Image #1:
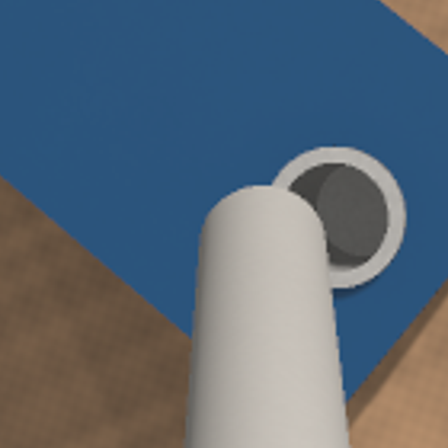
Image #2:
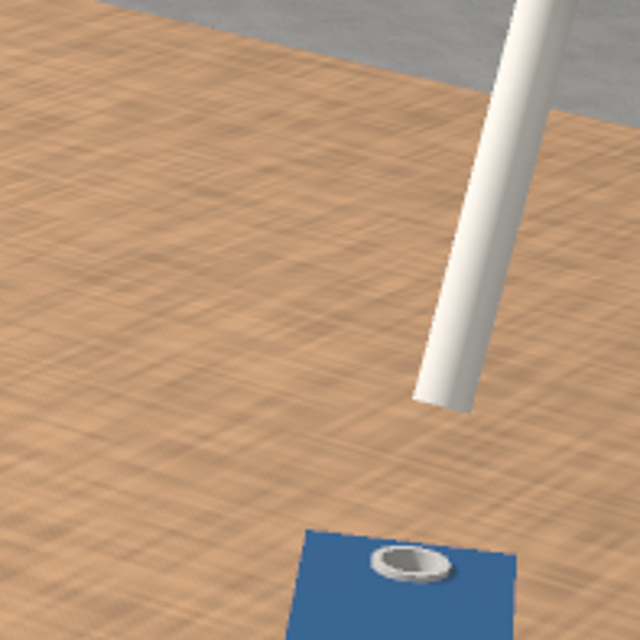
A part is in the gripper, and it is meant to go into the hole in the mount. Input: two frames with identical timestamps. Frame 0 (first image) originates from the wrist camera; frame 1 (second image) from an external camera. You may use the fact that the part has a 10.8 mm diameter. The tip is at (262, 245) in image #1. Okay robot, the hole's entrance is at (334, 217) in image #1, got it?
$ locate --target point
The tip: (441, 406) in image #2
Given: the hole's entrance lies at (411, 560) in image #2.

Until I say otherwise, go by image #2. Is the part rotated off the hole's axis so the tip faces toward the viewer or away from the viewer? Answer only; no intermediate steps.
Toward
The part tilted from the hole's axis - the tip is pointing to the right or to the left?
Left
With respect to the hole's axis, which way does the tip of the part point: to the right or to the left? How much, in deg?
Left, 7.8 deg
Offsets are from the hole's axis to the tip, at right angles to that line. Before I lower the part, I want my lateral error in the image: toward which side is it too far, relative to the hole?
The right.
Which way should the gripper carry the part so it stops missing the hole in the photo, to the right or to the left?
It should carry it to the left.
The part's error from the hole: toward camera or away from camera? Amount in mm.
Toward camera, 1 mm.
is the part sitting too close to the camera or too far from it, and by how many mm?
too close to the camera, 1 mm
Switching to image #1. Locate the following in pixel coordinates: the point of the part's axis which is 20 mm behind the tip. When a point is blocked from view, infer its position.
(264, 345)
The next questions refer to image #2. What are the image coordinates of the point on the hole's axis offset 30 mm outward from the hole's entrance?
(429, 407)
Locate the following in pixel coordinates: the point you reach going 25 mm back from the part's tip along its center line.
(476, 272)
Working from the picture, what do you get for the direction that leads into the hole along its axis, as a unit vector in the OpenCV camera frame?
[-0.09, 0.93, 0.35]
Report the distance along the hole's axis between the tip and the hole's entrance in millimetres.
31 mm
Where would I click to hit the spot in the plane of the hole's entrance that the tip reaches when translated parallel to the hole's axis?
(422, 563)
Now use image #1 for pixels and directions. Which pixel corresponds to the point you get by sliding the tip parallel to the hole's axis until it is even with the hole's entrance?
(314, 228)
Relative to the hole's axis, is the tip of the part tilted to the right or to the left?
Left
